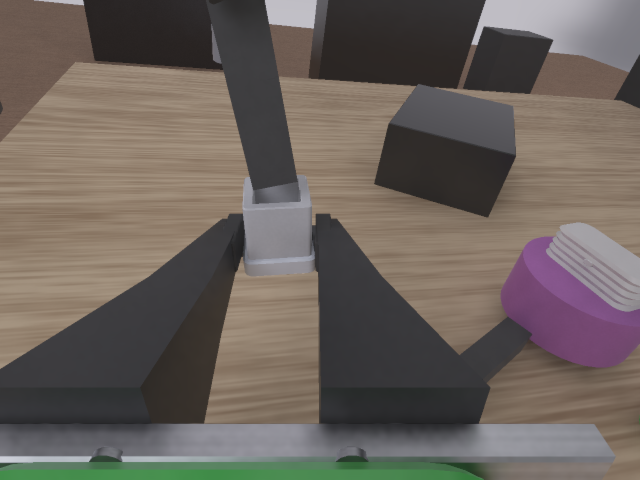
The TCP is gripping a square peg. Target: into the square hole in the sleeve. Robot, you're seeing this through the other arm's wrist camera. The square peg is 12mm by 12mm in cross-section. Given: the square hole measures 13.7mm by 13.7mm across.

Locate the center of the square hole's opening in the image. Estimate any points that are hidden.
(276,190)

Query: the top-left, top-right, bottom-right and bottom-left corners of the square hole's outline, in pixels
(253,180), (297,178), (301,201), (252,203)

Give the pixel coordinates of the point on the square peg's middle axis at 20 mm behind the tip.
(258,104)

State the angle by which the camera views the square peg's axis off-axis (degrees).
68.2

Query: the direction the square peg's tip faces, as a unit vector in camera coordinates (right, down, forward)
[0.14, 0.84, 0.53]

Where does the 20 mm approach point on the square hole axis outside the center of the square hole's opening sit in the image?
(272,125)

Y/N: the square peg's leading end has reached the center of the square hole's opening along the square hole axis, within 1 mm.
No

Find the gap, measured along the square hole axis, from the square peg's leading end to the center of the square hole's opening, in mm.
7.1

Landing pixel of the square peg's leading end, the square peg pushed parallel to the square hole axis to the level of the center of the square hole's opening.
(275,199)

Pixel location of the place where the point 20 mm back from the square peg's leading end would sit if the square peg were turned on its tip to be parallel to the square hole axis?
(270,105)

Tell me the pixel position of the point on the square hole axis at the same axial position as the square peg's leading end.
(275,168)

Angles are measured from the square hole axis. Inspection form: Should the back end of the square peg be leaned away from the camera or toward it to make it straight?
The back end should be leaned 5.5° toward the camera.

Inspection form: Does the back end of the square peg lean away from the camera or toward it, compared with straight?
The back end leans 5.5° away from the camera.

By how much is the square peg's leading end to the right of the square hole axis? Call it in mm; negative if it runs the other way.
-0.4

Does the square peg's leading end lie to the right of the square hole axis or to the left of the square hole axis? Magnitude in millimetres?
0.4 mm left

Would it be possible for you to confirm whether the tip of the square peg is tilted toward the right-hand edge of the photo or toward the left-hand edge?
It is tilted toward the right-hand edge.

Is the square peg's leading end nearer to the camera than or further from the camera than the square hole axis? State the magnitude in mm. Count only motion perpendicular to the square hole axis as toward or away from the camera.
5.4 mm nearer

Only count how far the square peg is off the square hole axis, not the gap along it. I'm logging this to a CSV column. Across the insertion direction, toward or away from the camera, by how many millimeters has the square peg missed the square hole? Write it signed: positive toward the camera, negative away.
5.4

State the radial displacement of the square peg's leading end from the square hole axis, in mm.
5.4
